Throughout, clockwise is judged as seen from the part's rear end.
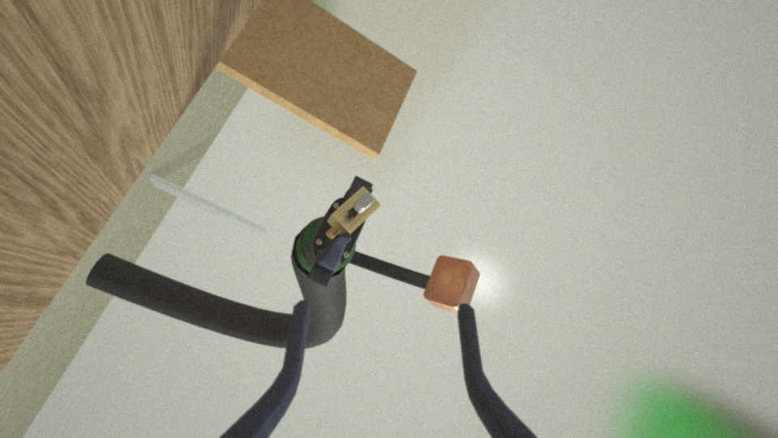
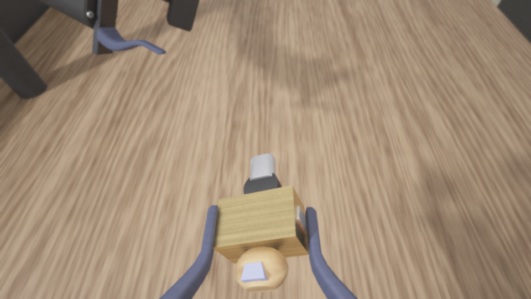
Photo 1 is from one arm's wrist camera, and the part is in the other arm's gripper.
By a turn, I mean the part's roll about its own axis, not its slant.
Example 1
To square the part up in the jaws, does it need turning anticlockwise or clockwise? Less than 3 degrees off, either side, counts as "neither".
Clockwise
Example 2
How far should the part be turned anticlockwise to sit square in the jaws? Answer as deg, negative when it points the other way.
-21.7
